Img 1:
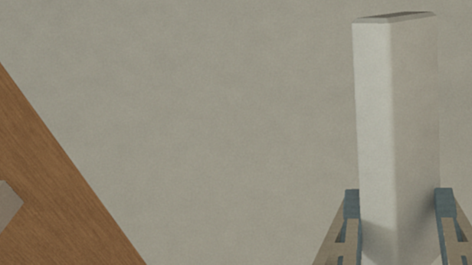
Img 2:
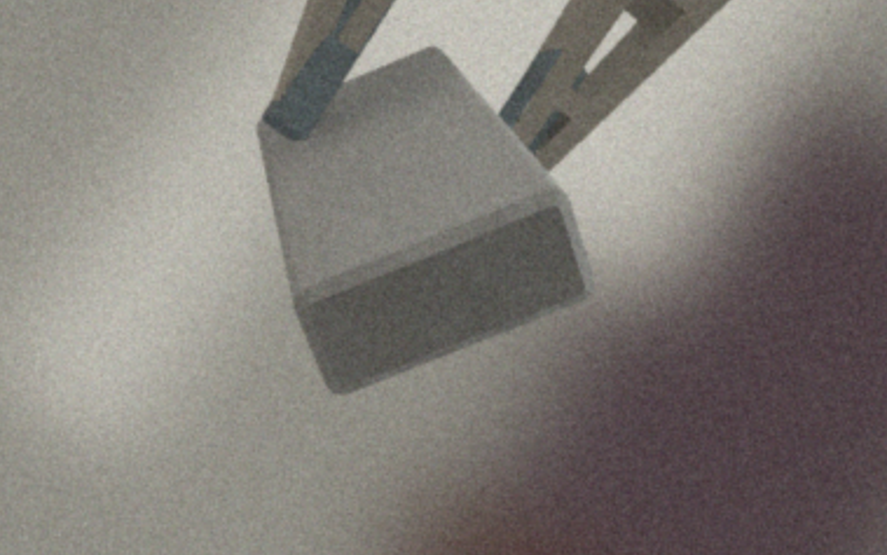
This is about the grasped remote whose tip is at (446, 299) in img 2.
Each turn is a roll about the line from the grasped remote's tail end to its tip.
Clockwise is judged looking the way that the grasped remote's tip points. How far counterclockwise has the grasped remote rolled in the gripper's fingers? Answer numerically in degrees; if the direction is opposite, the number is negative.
32
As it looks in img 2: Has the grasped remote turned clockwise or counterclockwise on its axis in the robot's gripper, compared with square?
Clockwise
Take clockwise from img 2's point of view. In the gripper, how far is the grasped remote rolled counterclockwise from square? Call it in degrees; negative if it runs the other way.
-32
